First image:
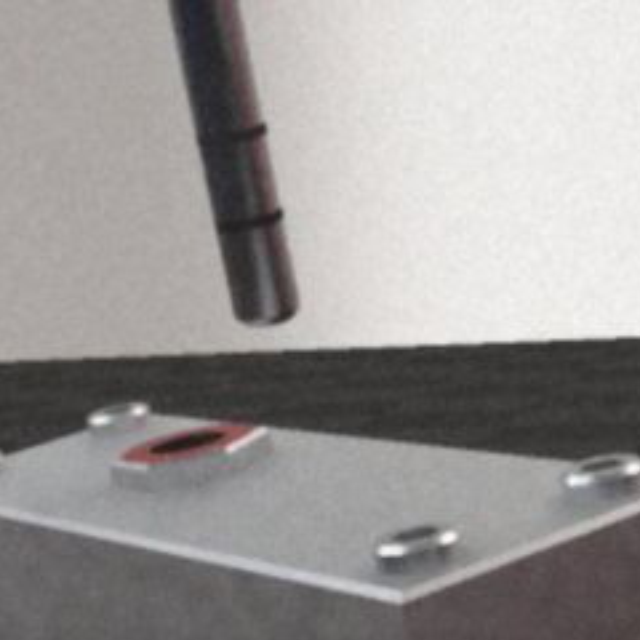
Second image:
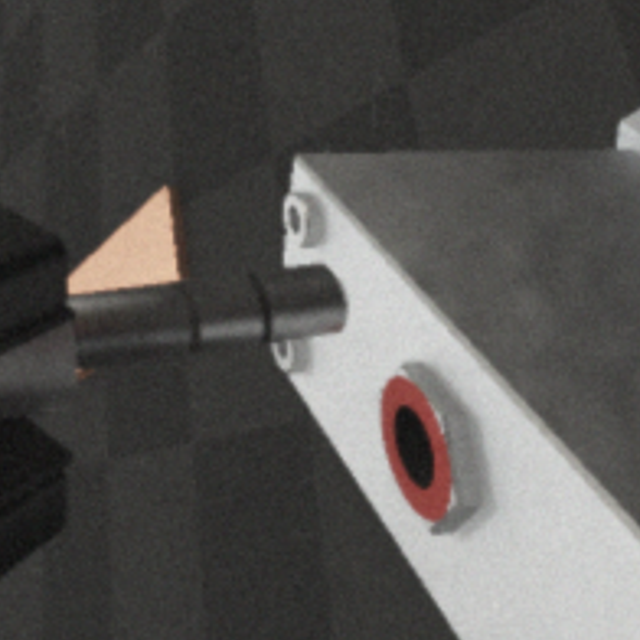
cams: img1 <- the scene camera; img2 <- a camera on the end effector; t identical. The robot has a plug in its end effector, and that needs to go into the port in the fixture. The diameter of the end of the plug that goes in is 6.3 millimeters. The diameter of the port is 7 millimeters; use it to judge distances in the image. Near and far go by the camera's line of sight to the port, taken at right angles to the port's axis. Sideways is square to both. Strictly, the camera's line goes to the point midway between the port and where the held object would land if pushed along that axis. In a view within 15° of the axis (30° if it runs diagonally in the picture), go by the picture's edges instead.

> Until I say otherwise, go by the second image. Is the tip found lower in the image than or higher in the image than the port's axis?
higher
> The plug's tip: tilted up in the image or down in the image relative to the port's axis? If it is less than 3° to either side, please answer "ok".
up
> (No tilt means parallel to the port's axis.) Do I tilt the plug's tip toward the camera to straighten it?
Yes.
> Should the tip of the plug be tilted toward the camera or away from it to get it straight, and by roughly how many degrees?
Toward the camera, 2°
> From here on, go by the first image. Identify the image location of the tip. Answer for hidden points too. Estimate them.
(270, 320)
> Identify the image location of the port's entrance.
(187, 443)
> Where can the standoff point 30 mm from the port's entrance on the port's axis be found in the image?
(106, 96)
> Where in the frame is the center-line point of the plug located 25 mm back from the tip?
(212, 40)
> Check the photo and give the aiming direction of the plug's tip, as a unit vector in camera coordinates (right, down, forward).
[0.19, 0.88, 0.43]
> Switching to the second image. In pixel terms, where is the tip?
(336, 296)
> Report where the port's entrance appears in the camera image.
(414, 446)
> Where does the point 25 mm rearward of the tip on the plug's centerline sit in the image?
(104, 328)
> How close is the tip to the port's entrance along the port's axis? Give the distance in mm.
7 mm
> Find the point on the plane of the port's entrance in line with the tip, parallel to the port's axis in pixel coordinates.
(404, 293)
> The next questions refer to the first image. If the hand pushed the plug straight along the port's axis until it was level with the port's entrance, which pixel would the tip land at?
(287, 400)
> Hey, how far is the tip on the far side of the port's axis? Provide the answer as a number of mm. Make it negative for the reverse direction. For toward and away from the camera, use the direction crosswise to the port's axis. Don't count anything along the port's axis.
10
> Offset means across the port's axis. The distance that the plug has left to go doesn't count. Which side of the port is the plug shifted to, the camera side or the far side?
The far side, 10 mm.
